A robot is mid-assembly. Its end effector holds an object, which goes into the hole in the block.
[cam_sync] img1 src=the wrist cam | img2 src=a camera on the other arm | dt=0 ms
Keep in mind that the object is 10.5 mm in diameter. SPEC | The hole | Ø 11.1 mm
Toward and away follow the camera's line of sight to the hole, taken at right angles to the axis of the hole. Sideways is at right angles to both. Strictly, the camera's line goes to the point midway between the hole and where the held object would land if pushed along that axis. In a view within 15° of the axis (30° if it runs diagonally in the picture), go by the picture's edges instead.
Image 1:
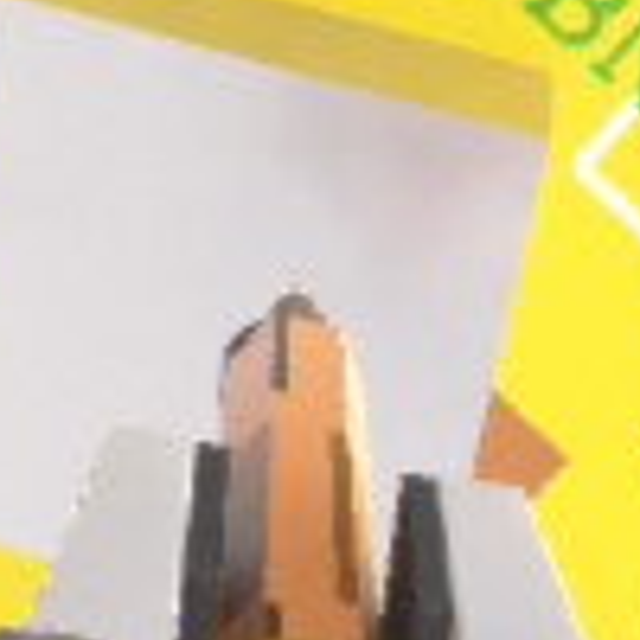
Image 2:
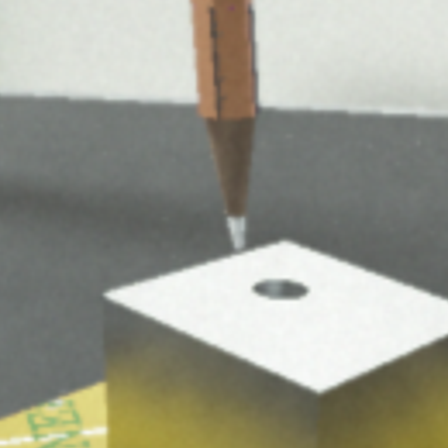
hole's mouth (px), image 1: (277, 381)
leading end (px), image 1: (295, 288)
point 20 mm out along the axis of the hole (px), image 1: (249, 459)
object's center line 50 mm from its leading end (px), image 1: (293, 511)
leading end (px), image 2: (238, 248)
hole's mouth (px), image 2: (281, 289)
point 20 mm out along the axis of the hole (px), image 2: (285, 187)
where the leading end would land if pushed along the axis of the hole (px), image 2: (237, 304)
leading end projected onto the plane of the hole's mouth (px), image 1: (308, 255)

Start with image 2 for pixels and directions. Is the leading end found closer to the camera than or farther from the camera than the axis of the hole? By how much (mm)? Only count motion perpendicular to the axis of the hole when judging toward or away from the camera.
closer, 8 mm

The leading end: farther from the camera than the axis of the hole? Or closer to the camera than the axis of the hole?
closer

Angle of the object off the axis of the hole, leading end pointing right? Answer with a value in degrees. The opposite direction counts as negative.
5

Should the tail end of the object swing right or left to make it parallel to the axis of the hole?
right

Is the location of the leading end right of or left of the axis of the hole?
left

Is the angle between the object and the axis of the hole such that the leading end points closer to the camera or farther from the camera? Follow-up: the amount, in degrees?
closer, 4 degrees

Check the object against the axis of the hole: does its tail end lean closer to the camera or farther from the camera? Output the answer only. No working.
farther
